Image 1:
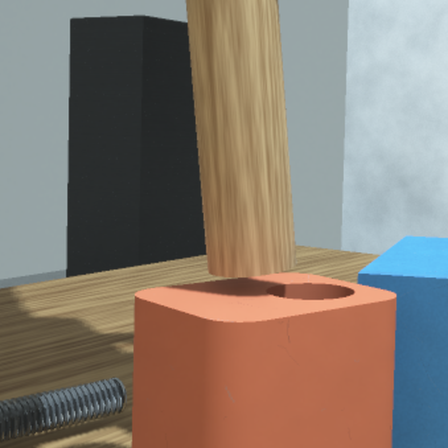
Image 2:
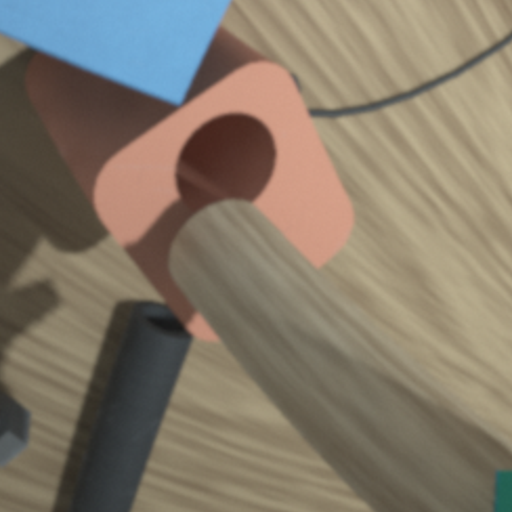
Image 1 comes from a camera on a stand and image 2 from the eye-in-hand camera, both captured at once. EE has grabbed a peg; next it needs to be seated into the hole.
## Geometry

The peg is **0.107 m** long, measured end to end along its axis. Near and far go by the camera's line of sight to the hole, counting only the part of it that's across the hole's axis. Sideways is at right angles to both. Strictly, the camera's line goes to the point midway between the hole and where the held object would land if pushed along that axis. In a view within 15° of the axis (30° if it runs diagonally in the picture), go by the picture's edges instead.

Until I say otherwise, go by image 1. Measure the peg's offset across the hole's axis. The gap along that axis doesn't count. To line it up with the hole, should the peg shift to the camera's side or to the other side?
the camera's side
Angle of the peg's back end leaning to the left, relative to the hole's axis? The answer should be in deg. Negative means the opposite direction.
5.5
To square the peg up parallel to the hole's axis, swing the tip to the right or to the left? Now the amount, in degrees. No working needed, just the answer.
Left, 5.5 deg
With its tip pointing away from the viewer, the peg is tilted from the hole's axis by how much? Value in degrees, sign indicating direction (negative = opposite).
3.3
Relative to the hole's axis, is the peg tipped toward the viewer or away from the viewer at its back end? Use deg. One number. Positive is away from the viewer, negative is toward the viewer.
-3.3
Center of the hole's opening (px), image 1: [310, 291]
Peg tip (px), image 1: [252, 266]
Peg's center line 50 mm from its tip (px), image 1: [237, 65]
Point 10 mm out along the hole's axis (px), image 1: [311, 251]
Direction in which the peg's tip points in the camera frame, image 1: [0.05, 0.99, 0.12]
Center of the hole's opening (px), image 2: [227, 166]
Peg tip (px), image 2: [219, 248]
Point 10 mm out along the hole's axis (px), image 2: [252, 190]
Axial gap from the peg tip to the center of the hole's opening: 6 mm
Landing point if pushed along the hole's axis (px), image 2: [206, 233]
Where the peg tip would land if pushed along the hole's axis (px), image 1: [252, 289]
